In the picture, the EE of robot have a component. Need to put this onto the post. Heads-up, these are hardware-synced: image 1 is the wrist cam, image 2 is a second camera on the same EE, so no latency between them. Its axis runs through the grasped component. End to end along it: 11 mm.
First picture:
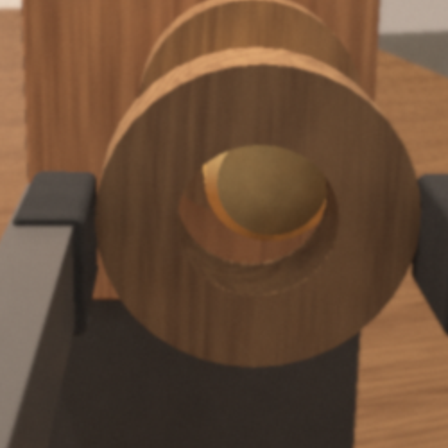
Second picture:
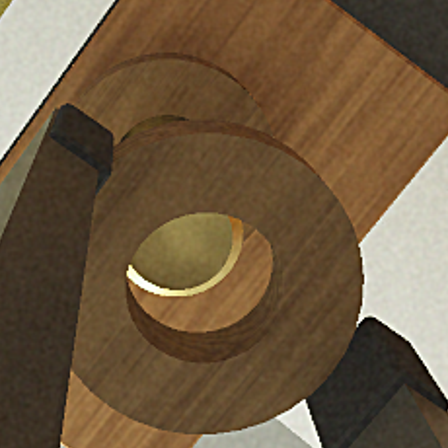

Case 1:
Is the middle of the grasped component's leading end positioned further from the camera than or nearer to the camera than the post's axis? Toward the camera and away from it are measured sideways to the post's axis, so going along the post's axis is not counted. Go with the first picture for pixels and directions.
Nearer
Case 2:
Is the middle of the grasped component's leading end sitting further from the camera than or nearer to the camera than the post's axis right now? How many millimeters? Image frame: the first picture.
1.1 mm nearer
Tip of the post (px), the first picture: [272, 183]
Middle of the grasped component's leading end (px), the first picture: [251, 194]
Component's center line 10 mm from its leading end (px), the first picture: [257, 219]
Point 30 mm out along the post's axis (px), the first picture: [296, 260]
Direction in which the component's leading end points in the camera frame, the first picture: [-0.01, -0.24, 0.97]
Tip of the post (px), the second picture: [177, 238]
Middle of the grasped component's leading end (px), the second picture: [198, 263]
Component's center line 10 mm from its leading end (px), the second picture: [204, 286]
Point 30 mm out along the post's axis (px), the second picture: [189, 313]
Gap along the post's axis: 5.3 mm
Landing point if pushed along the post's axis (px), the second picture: [196, 252]
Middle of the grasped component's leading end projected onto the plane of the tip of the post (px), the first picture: [249, 182]
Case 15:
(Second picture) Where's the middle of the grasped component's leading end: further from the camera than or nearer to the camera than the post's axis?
Further
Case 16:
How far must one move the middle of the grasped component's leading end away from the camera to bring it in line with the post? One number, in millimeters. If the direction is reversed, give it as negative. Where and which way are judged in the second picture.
-2.9
